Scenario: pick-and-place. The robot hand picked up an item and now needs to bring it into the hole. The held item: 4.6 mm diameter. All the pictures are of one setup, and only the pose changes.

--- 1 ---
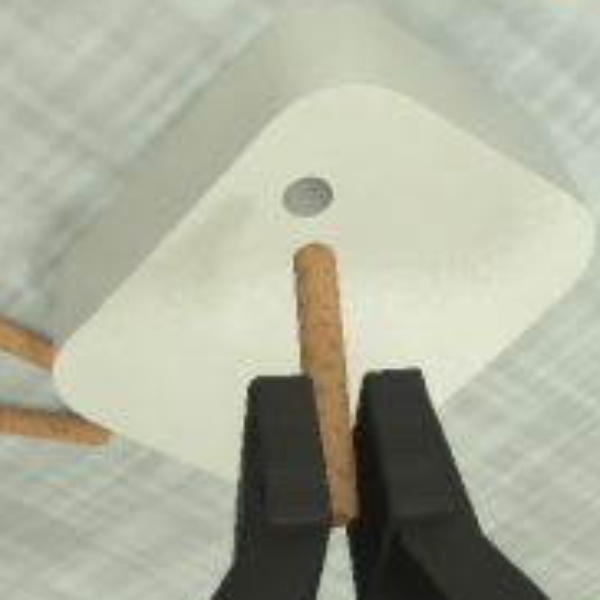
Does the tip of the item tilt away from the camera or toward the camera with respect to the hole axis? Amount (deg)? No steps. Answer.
Toward, 11°
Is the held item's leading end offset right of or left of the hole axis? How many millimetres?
Left, 0.6 mm
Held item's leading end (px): [313, 252]
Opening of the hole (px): [307, 197]
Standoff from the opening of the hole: 17.7 mm

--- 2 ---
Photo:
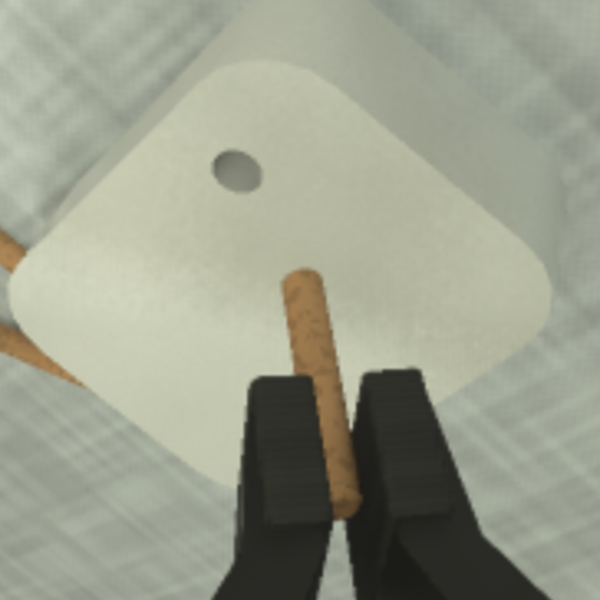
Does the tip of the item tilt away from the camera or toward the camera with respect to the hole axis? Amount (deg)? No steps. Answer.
Away, 6°
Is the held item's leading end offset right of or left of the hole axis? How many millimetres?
Right, 12.1 mm
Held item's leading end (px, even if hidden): [301, 280]
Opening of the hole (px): [237, 172]
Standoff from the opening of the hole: 12.5 mm

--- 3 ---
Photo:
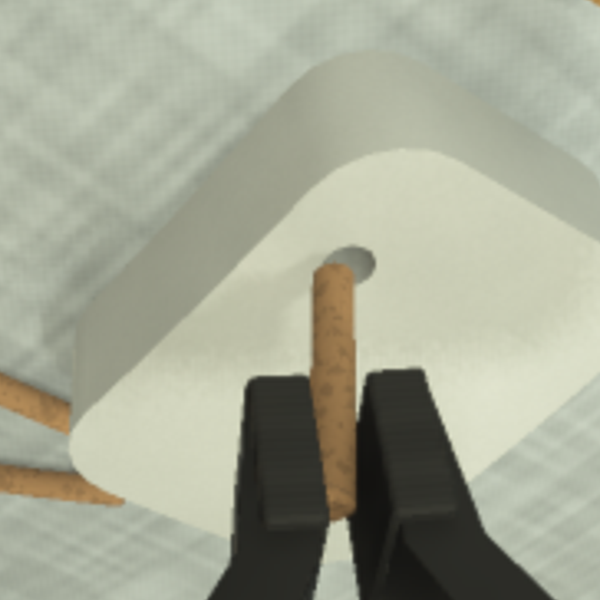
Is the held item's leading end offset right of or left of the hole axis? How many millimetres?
Left, 1.8 mm
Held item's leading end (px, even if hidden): [333, 274]
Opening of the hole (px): [348, 267]
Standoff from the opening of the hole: 2.6 mm

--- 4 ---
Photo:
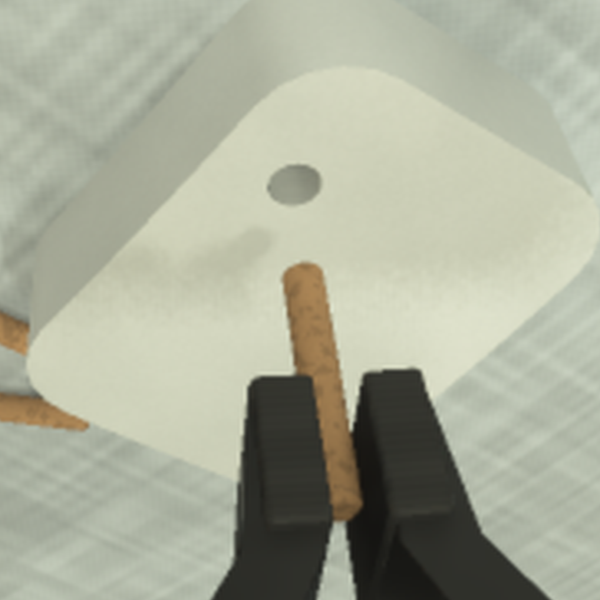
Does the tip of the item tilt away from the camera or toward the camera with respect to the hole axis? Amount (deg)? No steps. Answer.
0°
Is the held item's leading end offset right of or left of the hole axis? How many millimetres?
Left, 0.8 mm
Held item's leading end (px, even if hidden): [302, 273]
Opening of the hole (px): [294, 185]
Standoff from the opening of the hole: 10.4 mm

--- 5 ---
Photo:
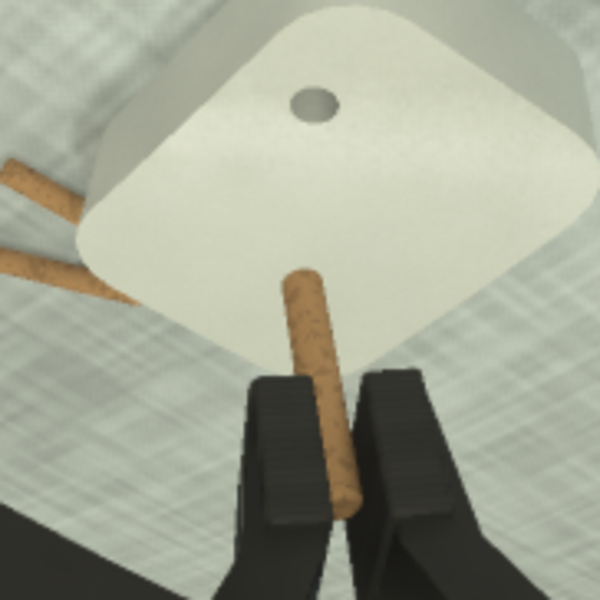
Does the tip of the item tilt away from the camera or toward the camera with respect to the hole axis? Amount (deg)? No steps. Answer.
Away, 8°
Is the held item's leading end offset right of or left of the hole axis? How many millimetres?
Right, 0.2 mm
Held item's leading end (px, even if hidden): [301, 280]
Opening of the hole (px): [314, 105]
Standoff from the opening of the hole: 28.7 mm
